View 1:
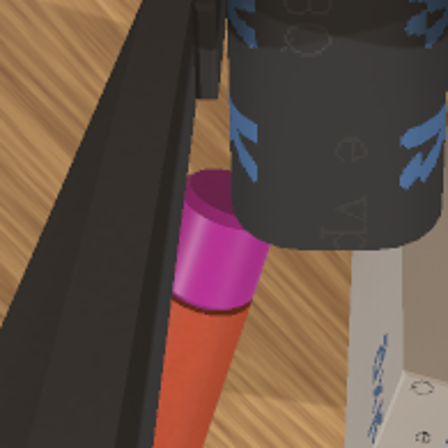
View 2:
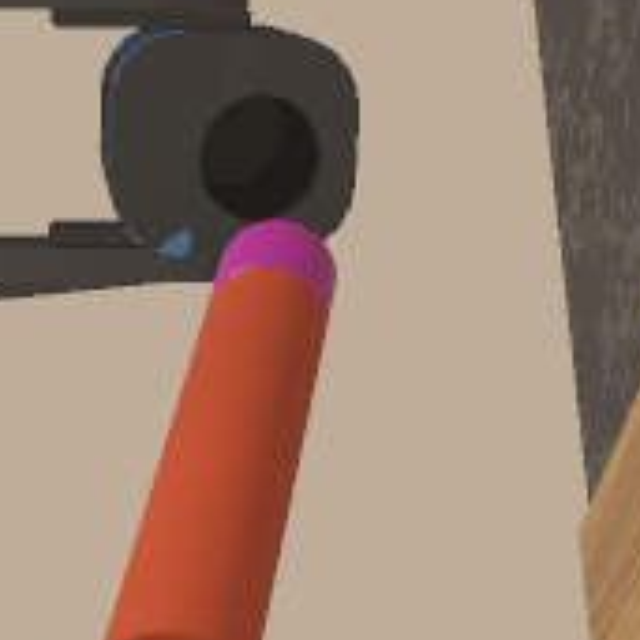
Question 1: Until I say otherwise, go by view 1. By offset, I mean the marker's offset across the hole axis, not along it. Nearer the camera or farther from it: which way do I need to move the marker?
Nearer the camera.
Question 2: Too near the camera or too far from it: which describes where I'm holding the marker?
Too far from it.
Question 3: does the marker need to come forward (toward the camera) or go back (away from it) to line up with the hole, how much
forward, 2 mm
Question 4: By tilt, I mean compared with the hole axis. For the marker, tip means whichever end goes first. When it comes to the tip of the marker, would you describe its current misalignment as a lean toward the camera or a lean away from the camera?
Away
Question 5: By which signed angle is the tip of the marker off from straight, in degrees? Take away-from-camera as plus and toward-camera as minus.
+12°
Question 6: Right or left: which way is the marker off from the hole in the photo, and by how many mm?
Left, 10 mm
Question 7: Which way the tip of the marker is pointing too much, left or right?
It points too much to the right.
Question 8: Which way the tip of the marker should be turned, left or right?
It should be turned to the left.
